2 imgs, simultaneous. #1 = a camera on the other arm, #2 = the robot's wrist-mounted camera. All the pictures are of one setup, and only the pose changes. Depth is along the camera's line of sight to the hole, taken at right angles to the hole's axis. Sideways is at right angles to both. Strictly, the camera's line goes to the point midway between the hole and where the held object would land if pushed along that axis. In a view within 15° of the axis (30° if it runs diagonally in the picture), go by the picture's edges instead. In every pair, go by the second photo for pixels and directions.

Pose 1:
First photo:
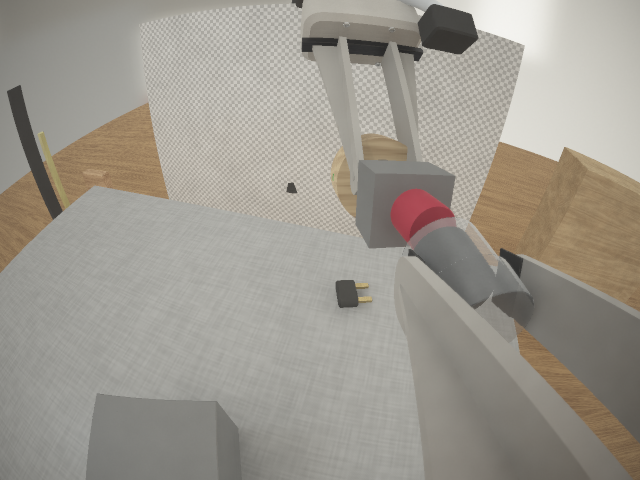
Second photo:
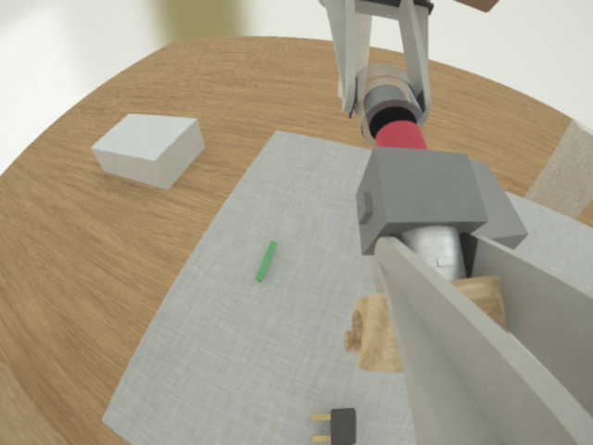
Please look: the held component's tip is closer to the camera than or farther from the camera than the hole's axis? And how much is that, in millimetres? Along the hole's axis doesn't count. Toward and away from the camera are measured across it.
closer, 3 mm
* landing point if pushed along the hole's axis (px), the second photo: [393, 122]

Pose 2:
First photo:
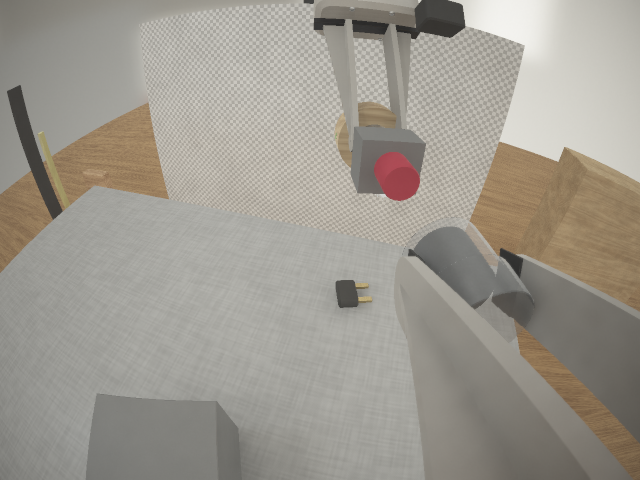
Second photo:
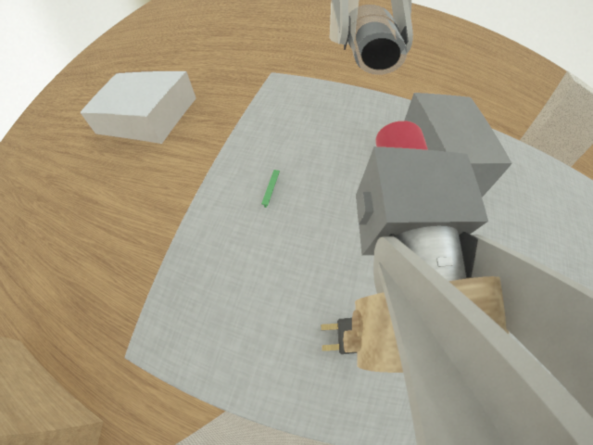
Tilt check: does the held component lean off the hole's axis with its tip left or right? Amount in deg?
left, 1°
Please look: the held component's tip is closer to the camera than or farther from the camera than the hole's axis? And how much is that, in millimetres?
0 mm
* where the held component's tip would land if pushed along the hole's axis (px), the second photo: [374, 57]

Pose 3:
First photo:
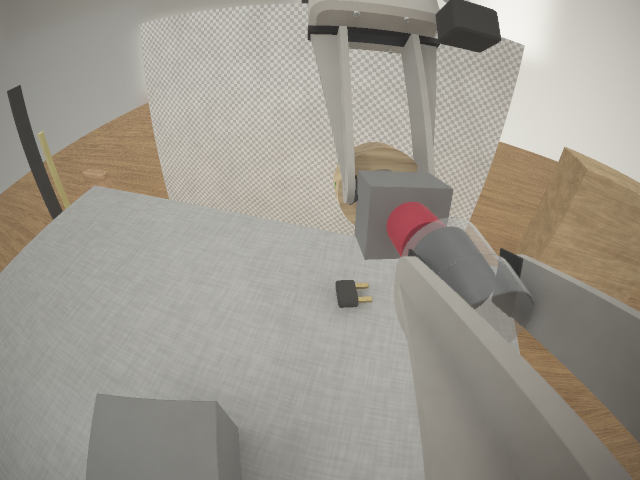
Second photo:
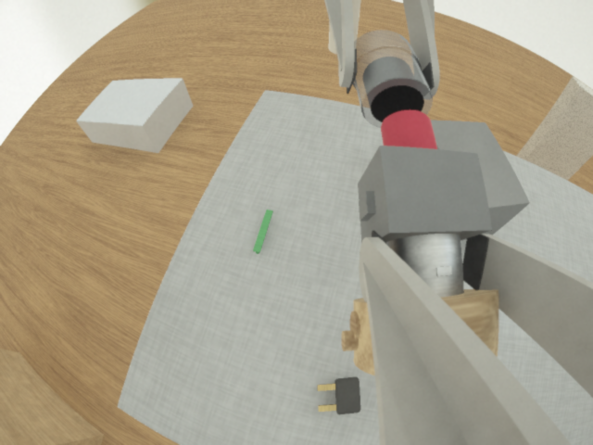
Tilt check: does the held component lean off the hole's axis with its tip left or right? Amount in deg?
right, 5°
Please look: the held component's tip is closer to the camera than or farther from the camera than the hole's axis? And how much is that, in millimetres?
farther, 4 mm
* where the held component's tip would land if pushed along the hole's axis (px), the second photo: [401, 110]

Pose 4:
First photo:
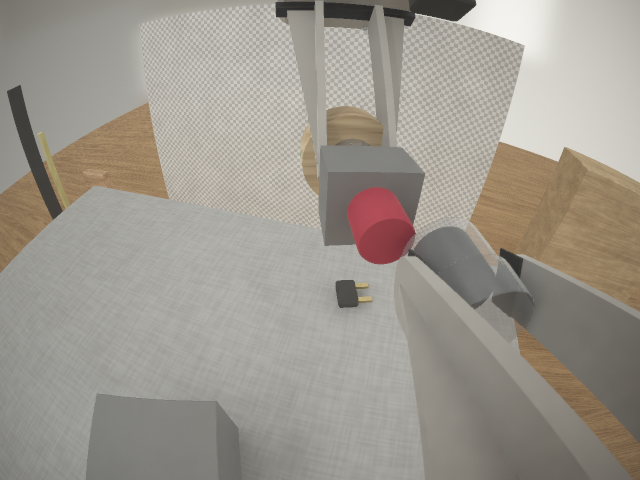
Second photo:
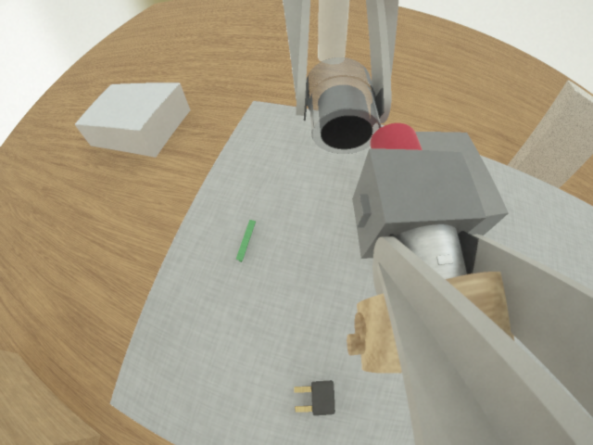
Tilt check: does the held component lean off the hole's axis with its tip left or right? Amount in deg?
left, 3°
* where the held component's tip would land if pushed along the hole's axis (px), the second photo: [391, 132]

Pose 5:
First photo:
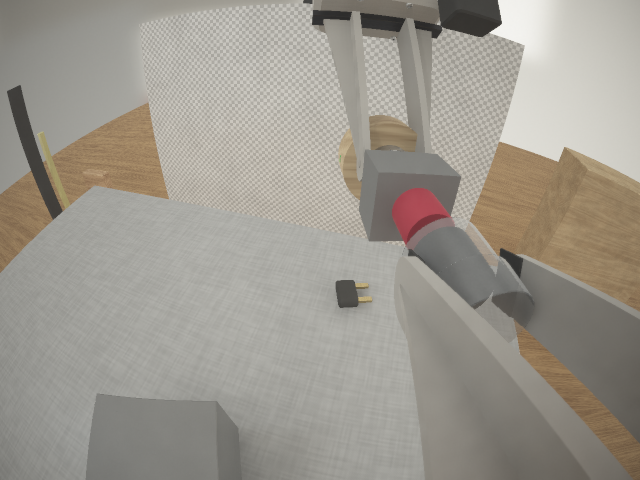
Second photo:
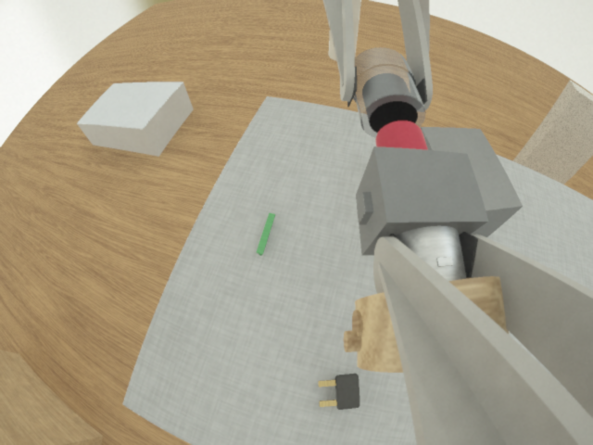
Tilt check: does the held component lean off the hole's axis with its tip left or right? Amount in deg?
0°
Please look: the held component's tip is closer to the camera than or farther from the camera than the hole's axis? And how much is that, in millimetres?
0 mm
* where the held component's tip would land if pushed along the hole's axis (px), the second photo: [393, 119]
